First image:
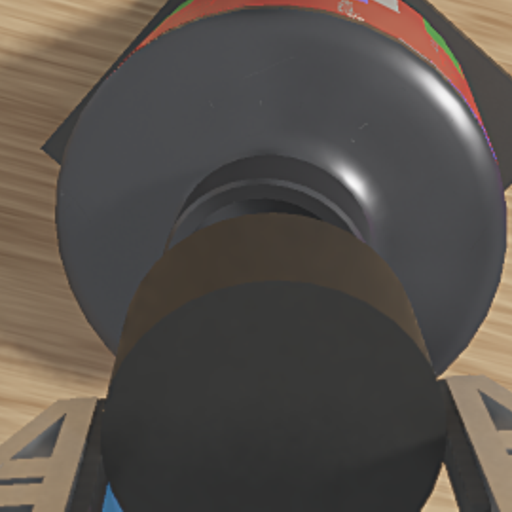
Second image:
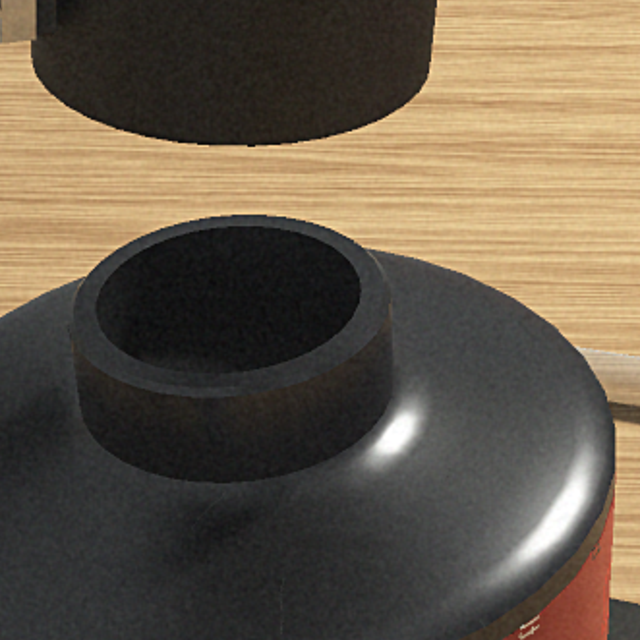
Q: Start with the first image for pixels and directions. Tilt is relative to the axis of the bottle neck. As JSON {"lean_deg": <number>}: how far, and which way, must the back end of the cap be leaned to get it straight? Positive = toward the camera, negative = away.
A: {"lean_deg": -2}
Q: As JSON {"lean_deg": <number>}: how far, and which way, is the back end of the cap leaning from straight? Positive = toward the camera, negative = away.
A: {"lean_deg": 2}
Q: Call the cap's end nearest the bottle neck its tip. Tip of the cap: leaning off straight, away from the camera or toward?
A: Away
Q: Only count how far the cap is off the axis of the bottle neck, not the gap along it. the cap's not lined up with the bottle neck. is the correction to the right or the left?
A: to the left
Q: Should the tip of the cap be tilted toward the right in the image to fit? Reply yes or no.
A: yes
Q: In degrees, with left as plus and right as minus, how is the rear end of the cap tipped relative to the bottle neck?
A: -7°
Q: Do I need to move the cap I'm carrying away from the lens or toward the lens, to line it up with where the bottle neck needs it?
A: I need to move it away from the lens.
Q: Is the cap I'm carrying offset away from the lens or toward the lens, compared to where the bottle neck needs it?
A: It's offset toward the lens.
